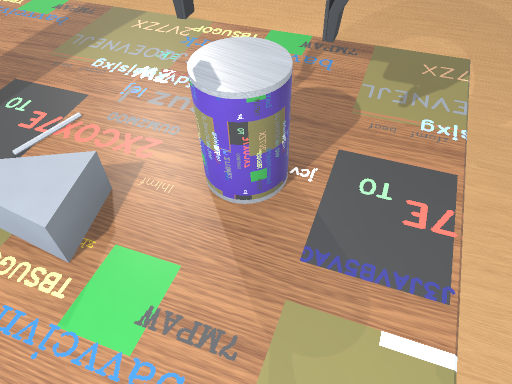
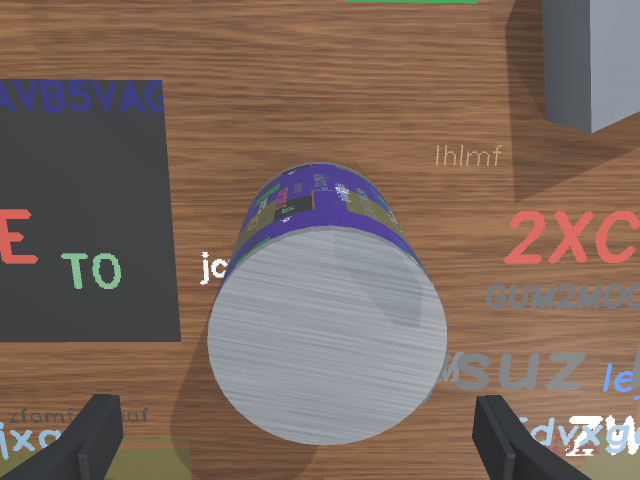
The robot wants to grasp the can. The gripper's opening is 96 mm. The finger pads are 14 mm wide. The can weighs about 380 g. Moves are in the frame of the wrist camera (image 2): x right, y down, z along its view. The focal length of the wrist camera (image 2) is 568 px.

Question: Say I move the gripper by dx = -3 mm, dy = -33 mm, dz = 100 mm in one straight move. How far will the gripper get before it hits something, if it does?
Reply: About 91 mm

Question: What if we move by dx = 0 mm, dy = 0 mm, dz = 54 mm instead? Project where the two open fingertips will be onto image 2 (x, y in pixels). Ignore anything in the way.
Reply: (173, 369) and (434, 370)

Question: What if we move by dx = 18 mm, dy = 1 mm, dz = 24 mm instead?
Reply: (205, 395) and (507, 396)

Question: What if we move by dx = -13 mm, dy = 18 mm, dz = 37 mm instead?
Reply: (120, 434) and (405, 434)

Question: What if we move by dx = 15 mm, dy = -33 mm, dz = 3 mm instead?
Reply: (178, 292) and (522, 295)
